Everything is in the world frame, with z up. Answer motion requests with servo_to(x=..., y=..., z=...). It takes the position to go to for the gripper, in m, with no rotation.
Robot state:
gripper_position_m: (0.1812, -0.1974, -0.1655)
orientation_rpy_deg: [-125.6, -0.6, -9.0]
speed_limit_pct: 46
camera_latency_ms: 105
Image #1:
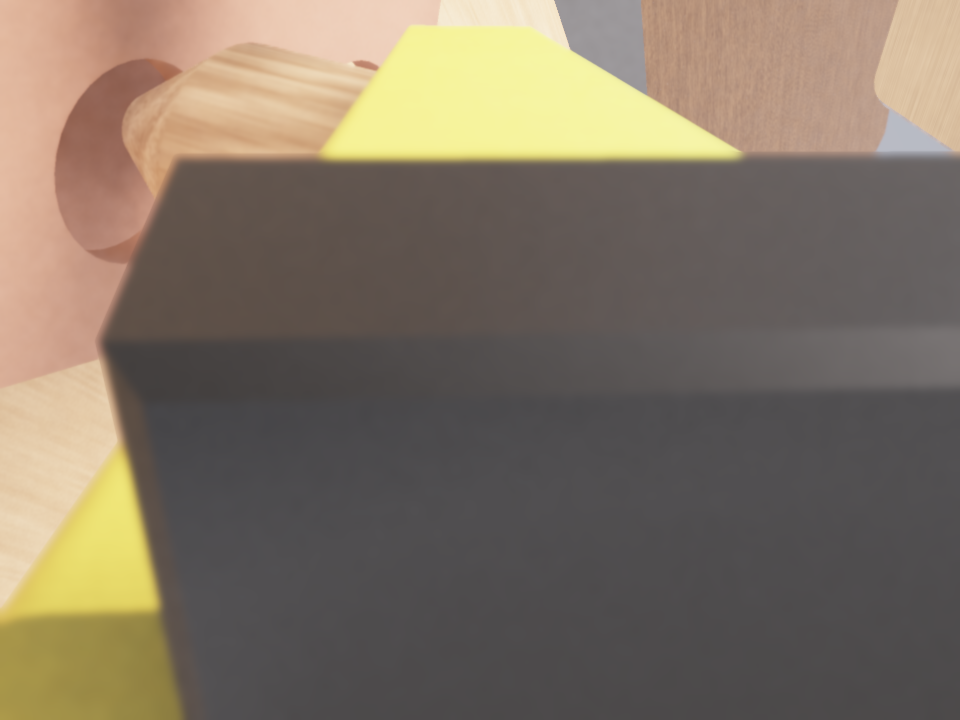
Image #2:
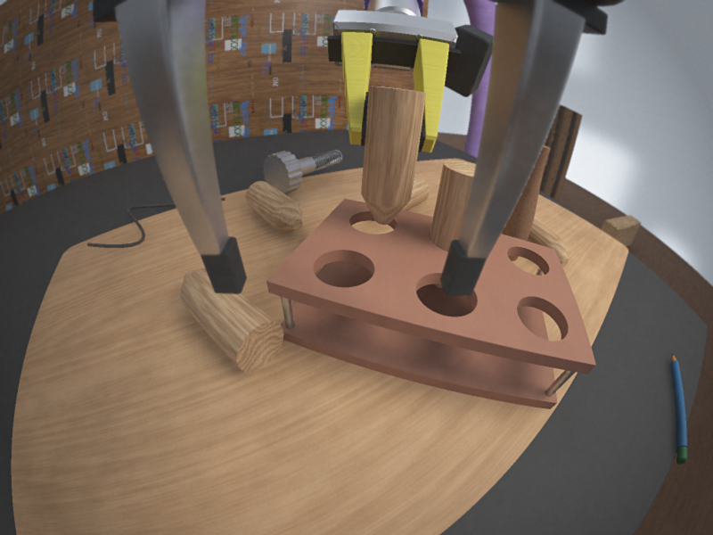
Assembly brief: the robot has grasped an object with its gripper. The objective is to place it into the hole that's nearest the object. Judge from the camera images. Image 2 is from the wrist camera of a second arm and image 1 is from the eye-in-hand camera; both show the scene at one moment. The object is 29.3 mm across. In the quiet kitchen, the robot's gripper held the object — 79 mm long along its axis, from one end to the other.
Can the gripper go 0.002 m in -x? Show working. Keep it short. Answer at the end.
Now at (0.1812, -0.1974, -0.1655)
Move by (-0.0020, 0.0000, 0.0000)
x: 0.1812 - 0.0020 = 0.1792
y: -0.1974 + 0.0000 = -0.1974
z: -0.1655 + 0.0000 = -0.1655
So: servo_to(x=0.1792, y=-0.1974, z=-0.1655)
